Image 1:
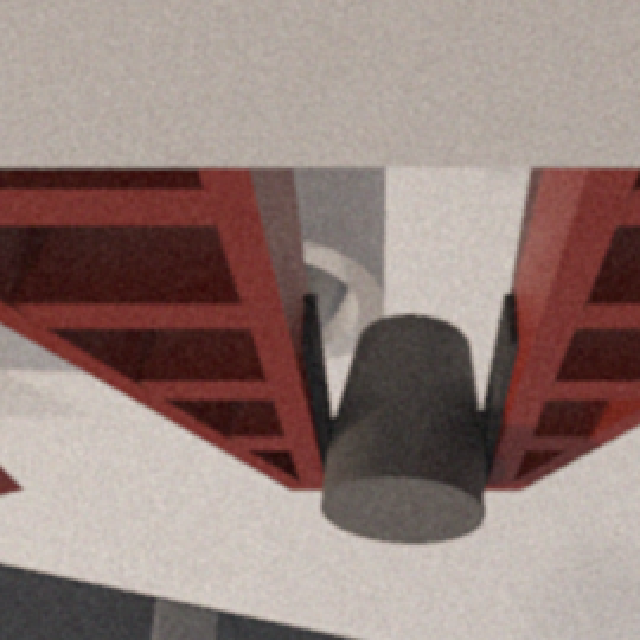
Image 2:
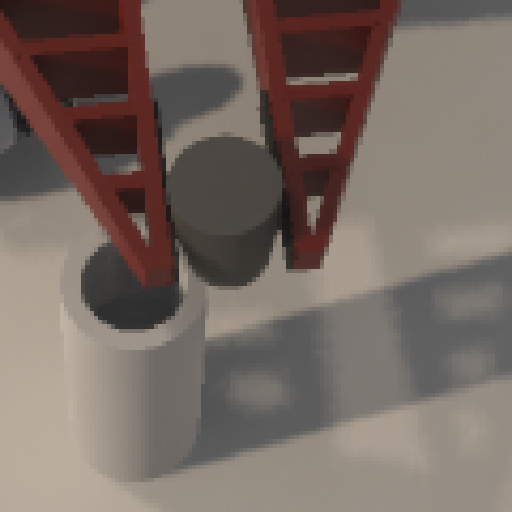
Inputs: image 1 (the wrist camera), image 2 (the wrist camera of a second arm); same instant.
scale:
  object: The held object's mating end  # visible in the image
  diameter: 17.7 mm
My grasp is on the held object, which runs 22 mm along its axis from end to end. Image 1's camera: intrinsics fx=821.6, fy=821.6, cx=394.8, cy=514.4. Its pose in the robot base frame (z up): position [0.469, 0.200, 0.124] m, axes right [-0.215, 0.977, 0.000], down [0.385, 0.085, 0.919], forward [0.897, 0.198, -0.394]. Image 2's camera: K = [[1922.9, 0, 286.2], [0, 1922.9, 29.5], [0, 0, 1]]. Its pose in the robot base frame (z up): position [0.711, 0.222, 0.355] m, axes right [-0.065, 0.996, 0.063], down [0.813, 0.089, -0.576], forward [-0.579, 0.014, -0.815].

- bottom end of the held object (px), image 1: [413, 349]
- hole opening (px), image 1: [286, 308]
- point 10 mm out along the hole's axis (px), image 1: [281, 374]
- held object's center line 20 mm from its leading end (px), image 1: [403, 494]
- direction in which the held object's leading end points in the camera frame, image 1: [0.07, -0.91, 0.40]
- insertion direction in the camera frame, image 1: [0.00, -0.92, 0.39]
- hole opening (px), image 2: [134, 282]
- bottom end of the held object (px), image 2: [228, 251]
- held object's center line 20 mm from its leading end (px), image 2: [225, 192]
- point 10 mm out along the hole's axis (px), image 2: [134, 254]
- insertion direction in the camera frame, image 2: [-0.06, 0.58, 0.82]
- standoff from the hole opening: 6.7 mm
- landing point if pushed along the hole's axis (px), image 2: [227, 269]
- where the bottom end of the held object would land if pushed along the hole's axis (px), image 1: [413, 305]
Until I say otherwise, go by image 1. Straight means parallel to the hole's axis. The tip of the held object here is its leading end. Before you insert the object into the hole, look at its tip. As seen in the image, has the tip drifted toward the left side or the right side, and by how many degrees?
The right side, 4 degrees
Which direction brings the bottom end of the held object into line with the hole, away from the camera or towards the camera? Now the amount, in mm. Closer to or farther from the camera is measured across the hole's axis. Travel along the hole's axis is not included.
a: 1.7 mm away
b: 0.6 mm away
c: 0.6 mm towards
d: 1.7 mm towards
a
